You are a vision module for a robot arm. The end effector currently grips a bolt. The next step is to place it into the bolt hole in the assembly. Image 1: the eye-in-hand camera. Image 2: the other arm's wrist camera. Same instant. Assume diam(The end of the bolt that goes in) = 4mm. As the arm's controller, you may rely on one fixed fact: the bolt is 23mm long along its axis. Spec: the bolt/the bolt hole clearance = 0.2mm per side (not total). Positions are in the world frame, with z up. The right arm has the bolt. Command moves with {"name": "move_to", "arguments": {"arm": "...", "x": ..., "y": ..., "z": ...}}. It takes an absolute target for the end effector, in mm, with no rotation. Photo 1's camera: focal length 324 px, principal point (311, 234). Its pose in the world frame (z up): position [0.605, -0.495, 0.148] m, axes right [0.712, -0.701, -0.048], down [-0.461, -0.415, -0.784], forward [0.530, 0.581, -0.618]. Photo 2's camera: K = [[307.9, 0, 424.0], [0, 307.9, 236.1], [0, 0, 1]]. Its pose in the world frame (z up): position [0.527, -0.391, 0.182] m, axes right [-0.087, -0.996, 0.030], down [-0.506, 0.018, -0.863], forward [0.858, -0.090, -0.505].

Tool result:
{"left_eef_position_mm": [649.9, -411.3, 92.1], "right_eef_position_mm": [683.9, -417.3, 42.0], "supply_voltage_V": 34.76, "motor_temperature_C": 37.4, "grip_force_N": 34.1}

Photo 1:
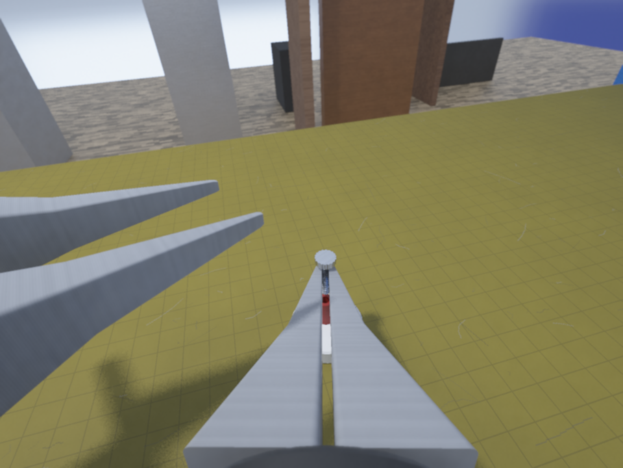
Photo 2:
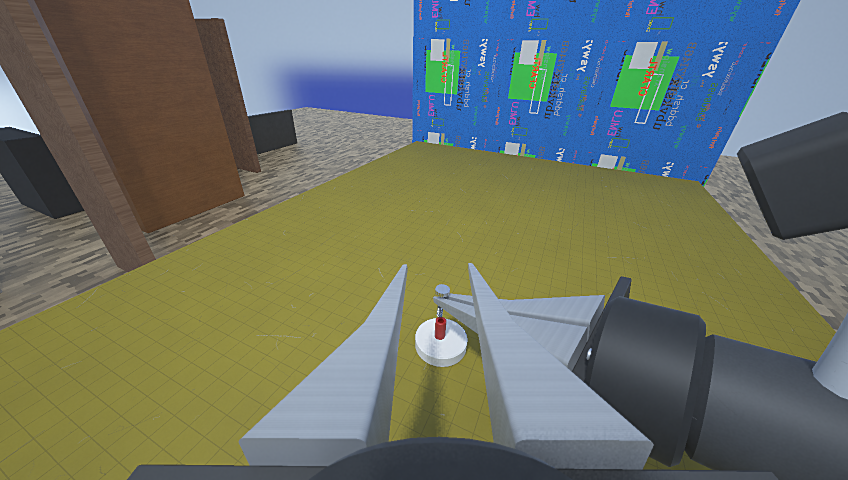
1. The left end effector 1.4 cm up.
{"name": "move_to", "arguments": {"arm": "left", "x": 649.9, "y": -411.3, "z": 106.1}}
